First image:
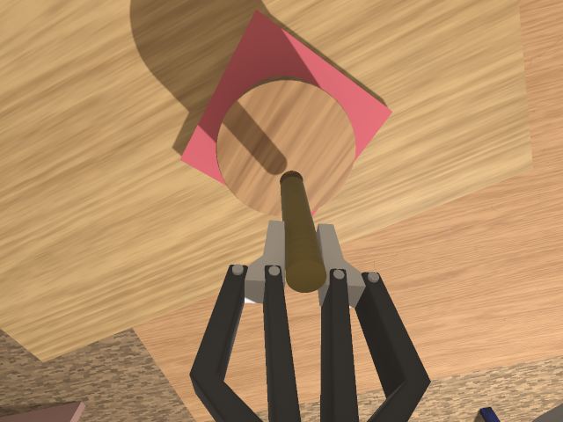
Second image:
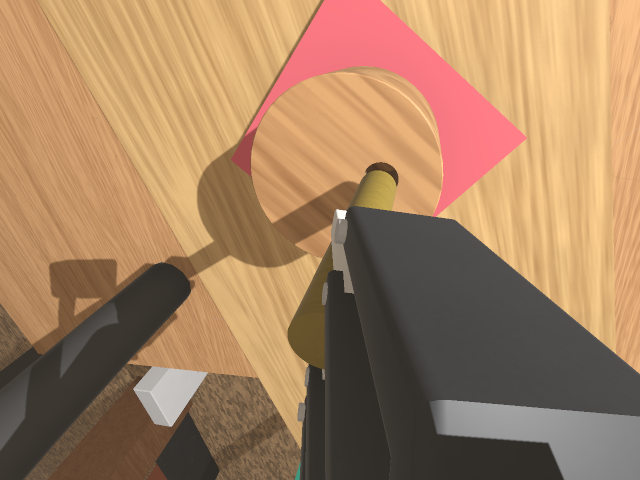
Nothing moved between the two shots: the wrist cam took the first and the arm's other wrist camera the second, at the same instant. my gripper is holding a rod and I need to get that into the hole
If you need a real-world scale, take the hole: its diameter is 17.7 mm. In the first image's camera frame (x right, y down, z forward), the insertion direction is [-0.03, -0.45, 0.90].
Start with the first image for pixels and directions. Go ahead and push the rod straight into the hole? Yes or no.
Yes. It's lined up and straight, so slide it straight in.
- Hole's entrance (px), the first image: (291, 181)
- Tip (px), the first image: (292, 188)
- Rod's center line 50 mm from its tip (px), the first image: (297, 221)
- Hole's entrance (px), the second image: (380, 179)
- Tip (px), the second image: (377, 188)
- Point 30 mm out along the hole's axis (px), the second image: (372, 202)
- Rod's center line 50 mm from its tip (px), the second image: (359, 238)
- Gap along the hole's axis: 12.1 mm
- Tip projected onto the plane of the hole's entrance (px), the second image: (380, 179)
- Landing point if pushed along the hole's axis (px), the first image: (291, 182)
